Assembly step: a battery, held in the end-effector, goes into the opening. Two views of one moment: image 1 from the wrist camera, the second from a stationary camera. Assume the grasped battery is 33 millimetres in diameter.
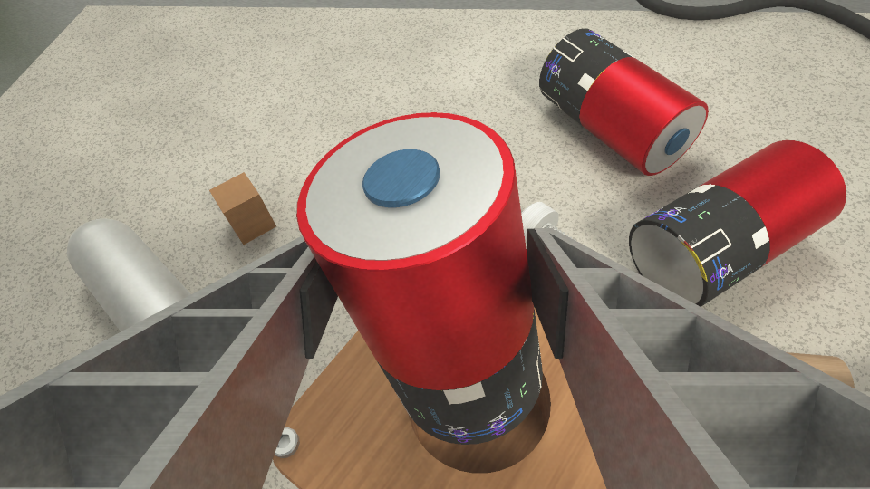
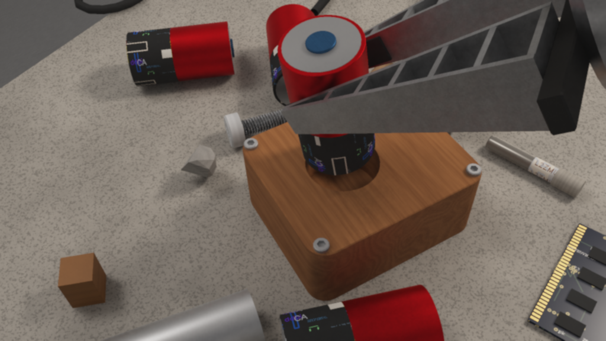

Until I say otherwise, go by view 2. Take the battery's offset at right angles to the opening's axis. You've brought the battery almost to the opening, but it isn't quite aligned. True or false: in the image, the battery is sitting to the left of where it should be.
True

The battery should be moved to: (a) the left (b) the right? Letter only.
b
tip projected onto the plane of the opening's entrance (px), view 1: (471, 392)
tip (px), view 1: (469, 373)
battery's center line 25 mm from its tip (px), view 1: (448, 314)

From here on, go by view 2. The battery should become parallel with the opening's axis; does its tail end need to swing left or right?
right

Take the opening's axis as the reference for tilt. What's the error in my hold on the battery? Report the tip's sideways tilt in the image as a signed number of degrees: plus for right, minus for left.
7°
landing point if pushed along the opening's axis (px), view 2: (338, 163)
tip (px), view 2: (338, 145)
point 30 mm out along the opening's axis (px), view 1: (473, 344)
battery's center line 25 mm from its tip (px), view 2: (332, 108)
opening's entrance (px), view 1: (478, 398)
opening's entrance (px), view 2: (342, 161)

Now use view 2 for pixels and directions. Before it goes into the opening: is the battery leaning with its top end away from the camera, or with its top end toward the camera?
toward

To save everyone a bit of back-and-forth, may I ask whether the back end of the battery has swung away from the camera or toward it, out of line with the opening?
Toward
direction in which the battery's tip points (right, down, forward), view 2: [0.15, 0.59, 0.80]

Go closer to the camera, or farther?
Farther.

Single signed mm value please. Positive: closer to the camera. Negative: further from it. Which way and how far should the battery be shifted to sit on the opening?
-0.8
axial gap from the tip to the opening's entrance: 11.9 mm

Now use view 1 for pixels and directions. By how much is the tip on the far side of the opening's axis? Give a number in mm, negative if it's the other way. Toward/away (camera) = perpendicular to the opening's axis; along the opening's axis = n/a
1.6
